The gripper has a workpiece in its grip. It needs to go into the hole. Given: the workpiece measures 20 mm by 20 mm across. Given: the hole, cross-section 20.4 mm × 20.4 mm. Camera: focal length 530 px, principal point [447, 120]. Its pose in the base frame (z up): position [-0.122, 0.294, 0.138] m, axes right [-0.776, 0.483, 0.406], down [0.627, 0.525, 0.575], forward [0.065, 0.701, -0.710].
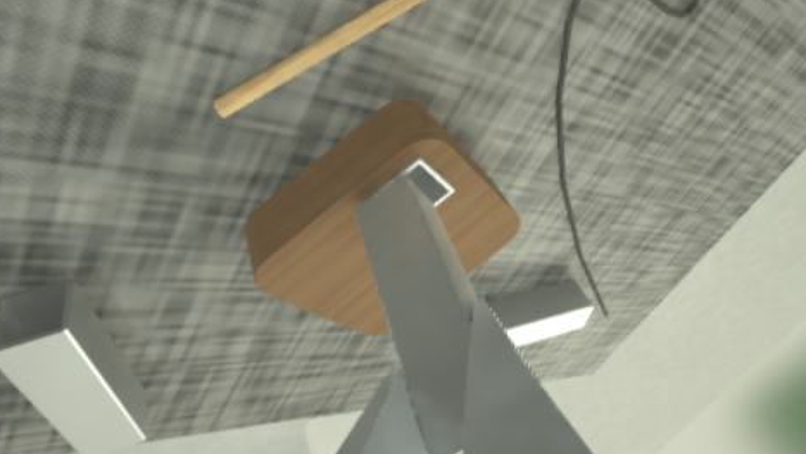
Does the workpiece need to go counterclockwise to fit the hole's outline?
Yes
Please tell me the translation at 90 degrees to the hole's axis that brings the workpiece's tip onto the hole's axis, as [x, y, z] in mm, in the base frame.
[-5.1, 4.4, 0.0]
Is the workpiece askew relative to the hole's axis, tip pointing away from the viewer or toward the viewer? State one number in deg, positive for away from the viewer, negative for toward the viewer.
+3
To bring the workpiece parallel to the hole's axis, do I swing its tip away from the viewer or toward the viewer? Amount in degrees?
3° toward
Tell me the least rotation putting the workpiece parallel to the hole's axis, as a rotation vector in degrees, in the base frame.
[-3, -3, 0]
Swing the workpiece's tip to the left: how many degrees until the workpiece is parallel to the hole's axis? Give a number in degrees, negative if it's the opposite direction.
+4
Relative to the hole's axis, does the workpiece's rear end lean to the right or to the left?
left
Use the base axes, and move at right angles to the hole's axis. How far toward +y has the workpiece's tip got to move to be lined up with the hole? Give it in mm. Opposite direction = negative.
+4.4
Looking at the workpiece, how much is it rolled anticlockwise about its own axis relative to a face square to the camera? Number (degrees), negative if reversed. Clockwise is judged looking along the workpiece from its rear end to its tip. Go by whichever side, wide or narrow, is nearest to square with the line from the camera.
+17
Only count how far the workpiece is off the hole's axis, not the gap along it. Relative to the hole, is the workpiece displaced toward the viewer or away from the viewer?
Toward the viewer
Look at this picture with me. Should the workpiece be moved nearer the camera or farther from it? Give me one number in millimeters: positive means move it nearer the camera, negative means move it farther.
-2.7 mm
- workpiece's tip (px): [395, 208]
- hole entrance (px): [411, 197]
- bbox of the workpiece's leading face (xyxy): [351, 174, 436, 239]
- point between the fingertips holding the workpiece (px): [447, 332]
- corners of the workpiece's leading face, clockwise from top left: [351, 210], [405, 174], [436, 206], [385, 239]
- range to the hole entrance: 17.5 cm
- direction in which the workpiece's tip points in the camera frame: [-0.34, -0.57, 0.75]
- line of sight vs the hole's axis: 50°
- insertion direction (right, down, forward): [-0.41, -0.58, 0.71]
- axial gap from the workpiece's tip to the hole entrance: 3.2 mm
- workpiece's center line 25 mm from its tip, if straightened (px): [425, 269]
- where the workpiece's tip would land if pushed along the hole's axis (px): [392, 201]
